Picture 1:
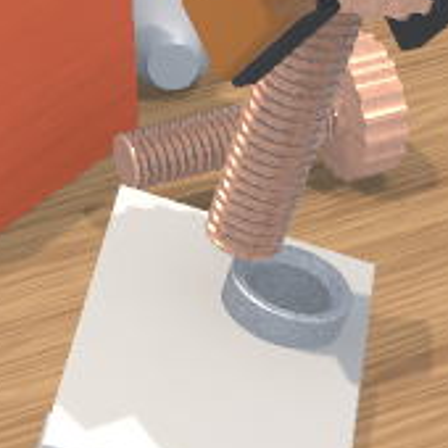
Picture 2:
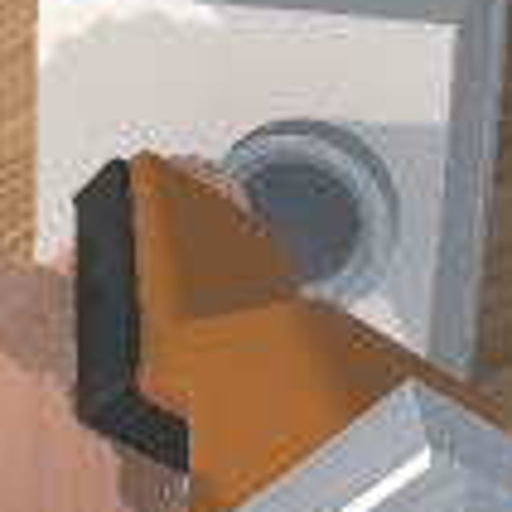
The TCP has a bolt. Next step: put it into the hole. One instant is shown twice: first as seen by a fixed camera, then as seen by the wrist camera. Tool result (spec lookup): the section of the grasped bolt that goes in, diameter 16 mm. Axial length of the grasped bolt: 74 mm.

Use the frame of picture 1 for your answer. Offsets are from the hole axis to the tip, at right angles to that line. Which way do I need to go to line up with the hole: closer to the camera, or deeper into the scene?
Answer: Closer to the camera.

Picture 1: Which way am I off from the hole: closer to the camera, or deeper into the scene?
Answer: Deeper into the scene.
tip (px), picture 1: (242, 237)
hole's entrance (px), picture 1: (292, 280)
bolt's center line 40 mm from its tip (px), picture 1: (303, 61)
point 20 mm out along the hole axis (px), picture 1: (323, 196)
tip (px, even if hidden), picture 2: (191, 212)
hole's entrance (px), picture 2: (291, 230)
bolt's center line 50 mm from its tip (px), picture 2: (33, 393)
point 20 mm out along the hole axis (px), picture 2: (250, 293)
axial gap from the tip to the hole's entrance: 4 mm
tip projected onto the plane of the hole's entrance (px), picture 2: (201, 200)
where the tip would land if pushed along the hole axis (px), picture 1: (236, 256)
